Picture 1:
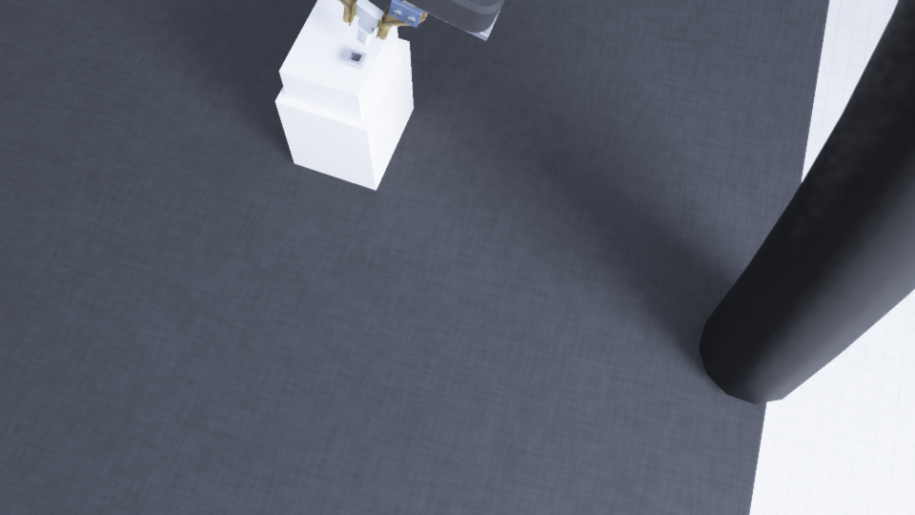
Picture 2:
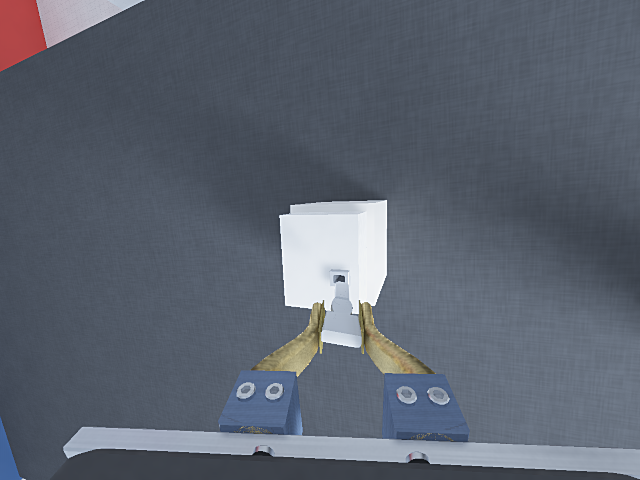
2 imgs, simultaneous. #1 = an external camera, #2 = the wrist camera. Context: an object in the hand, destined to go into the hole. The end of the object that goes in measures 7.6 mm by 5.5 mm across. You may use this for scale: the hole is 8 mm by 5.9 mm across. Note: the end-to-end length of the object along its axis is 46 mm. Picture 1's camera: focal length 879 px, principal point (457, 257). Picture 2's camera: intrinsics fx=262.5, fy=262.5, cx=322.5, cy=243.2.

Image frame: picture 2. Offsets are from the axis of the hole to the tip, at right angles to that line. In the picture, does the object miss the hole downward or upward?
It misses upward in the picture.
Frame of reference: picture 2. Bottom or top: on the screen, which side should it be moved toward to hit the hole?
bottom
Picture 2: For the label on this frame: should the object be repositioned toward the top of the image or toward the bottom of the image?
Bottom
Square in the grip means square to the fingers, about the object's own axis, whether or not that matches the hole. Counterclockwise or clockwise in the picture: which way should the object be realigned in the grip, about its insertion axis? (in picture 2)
counterclockwise
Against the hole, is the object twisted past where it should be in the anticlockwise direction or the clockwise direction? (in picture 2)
clockwise
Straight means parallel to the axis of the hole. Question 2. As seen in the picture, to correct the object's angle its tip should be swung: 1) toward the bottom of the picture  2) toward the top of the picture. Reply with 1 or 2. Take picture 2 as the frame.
1
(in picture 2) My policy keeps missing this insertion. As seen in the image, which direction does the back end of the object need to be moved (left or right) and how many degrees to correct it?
Left, 15.1 degrees
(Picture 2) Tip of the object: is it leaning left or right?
Left.
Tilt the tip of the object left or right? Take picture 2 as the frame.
Right
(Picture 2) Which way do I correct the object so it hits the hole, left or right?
left
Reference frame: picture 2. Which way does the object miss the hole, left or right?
right
